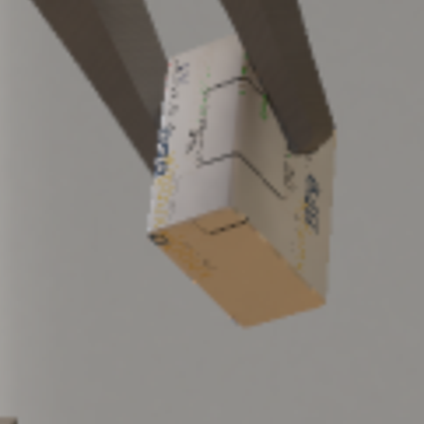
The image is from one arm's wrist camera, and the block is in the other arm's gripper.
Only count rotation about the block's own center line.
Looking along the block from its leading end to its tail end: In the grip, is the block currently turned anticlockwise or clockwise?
Clockwise

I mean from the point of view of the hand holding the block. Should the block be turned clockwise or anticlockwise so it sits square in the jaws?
Clockwise

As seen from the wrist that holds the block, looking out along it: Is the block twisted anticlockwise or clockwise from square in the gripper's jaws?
Anticlockwise
